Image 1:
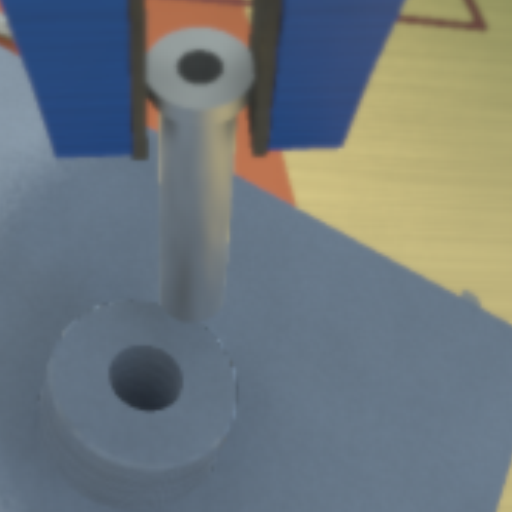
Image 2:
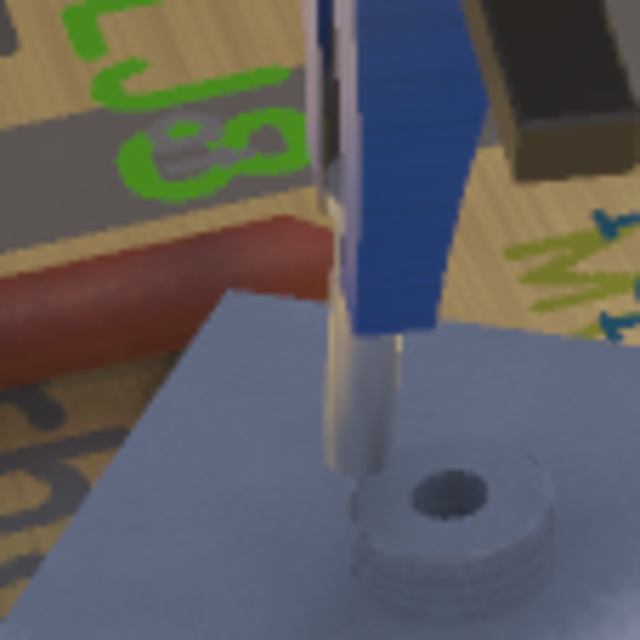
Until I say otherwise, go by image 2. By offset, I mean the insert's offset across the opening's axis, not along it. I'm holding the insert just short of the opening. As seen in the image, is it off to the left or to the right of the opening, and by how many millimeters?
To the left, 7.8 mm

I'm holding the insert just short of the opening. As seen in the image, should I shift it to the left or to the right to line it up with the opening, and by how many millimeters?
To the right, 7.8 mm

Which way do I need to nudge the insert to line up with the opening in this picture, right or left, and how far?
Right, 7.8 mm

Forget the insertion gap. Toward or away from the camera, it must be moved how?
Toward the camera

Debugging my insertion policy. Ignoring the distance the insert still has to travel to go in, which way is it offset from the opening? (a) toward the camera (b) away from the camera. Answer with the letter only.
b

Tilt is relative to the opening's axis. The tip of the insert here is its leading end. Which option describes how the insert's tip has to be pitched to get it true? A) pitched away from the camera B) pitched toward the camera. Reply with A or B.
B

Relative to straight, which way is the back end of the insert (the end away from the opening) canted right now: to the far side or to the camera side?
Camera side

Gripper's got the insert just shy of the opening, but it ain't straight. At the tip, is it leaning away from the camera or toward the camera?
Away

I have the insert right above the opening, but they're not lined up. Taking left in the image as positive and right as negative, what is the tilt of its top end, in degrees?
-7°

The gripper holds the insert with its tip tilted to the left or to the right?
The tip is tilted to the left.
